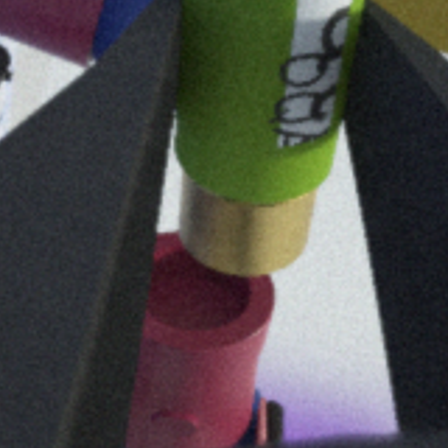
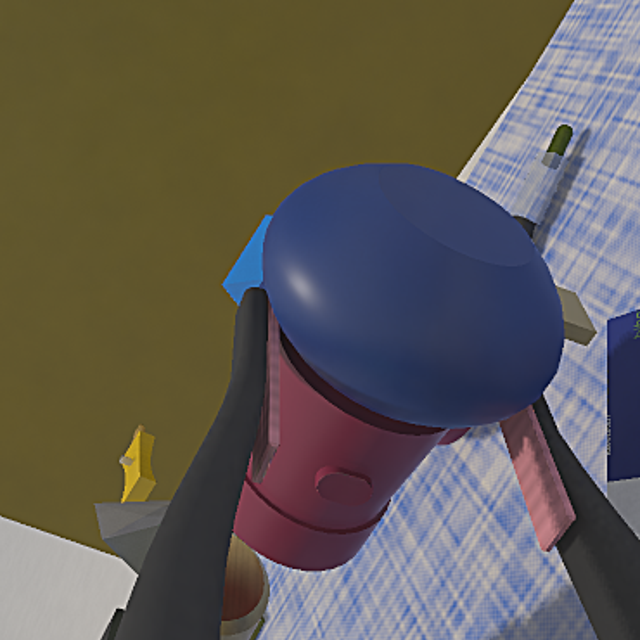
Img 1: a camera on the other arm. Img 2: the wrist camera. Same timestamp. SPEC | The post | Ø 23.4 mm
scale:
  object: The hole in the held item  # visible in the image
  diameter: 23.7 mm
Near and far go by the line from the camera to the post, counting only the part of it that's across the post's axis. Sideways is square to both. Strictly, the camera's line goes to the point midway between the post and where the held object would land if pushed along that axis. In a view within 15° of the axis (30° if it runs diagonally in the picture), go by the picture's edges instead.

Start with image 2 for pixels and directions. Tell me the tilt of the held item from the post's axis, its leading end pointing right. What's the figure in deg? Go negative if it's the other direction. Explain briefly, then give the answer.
Leading end at [289, 492]
50 mm back along its center line: [402, 302]
If it were straight, that would be at [391, 298]
The difference has a component of 11.6 px right
At about 6.01 px/mm, that's 11.6 / 6.01 = 1.9 mm
Its back end leans asin(1.9 / 50) = 2° that way, so its leading end points left
Answer: -2
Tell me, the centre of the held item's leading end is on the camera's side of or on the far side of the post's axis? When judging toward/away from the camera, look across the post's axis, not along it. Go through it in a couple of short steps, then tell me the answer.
Image 2: leading end at [289, 492], post at [217, 572]
Image 1: leading end at [192, 285], post at [242, 236]
Let g be the gap along the axis, d the offset away from image 2's camera, and s the offset to the right in image 2
s ≈ 5.4 mm
In image 2 it looks 18.9 mm out along the axis: 0.62 g + 0.78 d - 0.02 s = 18.9
In image 1 it looks 11.1 mm out along the axis: 0.74 g - 0.61 d + 0.28 s = 11.1
Solving: g = 20.0 mm, d = 8.5 mm
Answer: far side
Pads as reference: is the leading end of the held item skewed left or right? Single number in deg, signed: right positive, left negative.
-3
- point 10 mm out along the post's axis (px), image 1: [236, 275]
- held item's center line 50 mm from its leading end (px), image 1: [169, 428]
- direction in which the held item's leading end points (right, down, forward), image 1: [0.07, -0.83, -0.55]
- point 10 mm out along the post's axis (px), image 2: [233, 541]
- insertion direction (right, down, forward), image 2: [-0.34, 0.83, 0.45]
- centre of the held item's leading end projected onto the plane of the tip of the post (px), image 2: [256, 555]
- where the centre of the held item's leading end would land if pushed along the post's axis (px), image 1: [199, 210]
